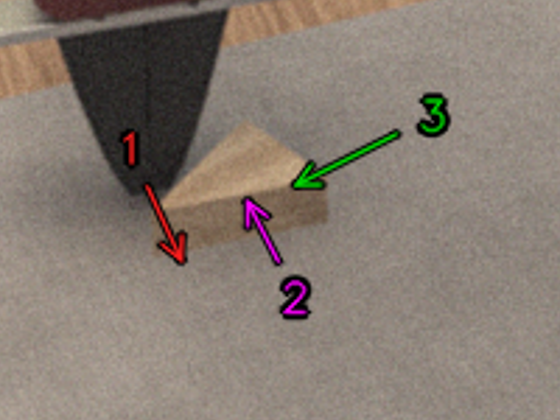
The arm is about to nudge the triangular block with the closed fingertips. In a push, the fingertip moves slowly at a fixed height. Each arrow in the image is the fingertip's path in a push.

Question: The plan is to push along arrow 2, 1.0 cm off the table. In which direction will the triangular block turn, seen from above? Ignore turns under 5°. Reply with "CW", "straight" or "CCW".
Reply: straight
